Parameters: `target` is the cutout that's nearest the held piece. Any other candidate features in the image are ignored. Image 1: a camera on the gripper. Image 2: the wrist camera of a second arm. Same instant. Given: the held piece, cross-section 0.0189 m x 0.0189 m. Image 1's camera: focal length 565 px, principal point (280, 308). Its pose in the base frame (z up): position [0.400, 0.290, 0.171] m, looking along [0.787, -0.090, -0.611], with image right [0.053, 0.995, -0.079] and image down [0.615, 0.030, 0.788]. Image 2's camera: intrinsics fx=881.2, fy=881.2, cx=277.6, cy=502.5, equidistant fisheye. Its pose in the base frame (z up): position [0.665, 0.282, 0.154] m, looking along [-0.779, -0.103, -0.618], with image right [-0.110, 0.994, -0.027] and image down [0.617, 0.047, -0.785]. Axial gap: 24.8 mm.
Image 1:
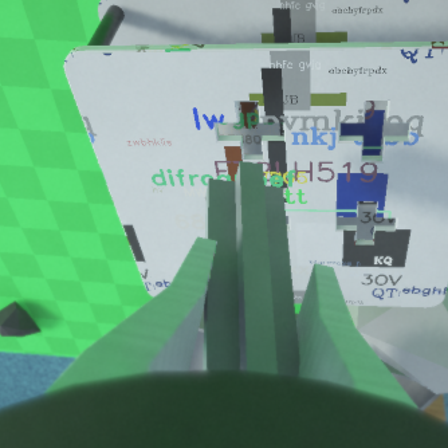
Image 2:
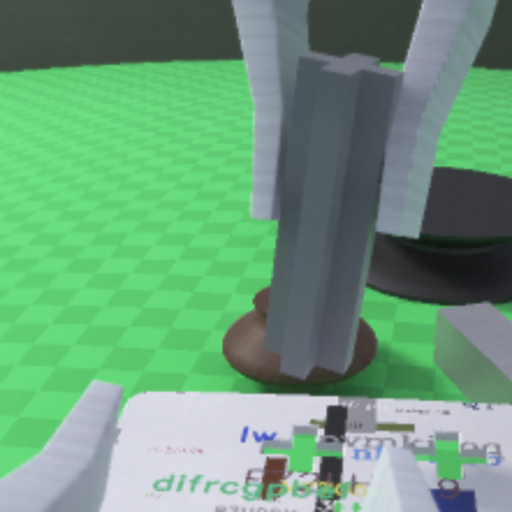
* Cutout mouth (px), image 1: (250, 132)
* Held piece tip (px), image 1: (244, 191)
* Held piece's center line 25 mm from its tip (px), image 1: (247, 267)
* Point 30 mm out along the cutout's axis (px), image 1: (236, 204)
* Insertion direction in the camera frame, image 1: [0.08, -0.79, 0.61]
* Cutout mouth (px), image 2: (302, 447)
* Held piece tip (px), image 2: (307, 355)
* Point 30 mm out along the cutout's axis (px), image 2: (301, 334)
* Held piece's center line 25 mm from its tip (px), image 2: (322, 254)
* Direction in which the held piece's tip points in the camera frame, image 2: [-0.11, 0.74, 0.67]
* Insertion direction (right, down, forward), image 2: [0.03, 0.79, 0.62]
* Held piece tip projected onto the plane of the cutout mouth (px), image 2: (308, 447)
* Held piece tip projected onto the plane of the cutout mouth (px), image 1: (254, 133)
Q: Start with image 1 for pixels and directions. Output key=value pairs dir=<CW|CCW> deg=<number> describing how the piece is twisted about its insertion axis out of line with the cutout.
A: dir=CW deg=16.0
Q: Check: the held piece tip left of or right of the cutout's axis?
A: Right
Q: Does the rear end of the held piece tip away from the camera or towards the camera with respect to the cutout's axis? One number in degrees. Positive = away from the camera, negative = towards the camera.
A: +0.9
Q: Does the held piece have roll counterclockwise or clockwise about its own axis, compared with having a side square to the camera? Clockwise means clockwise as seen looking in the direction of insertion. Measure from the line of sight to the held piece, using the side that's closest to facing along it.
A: Clockwise
